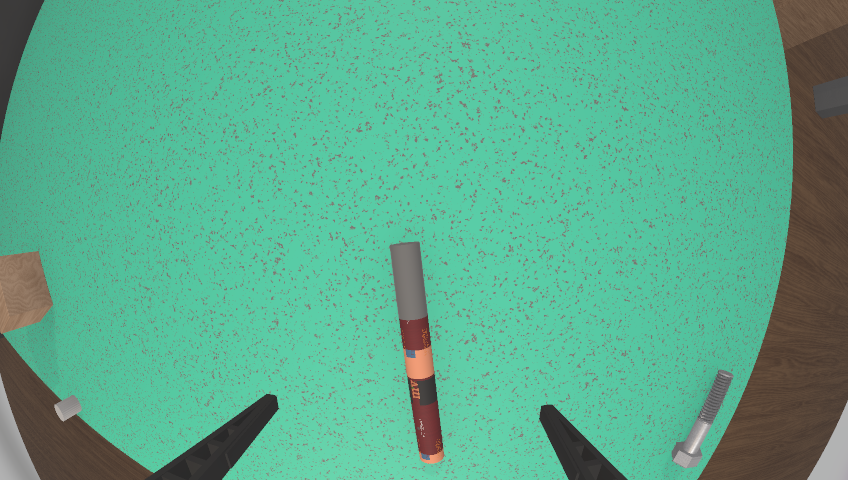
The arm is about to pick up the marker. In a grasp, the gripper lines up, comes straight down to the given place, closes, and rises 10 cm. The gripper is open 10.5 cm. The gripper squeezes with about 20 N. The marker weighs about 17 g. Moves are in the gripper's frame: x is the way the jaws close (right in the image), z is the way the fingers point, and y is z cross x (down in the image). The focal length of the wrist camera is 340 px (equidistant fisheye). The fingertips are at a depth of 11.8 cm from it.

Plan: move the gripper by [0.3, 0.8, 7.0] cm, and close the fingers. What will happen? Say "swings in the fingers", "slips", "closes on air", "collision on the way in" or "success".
success
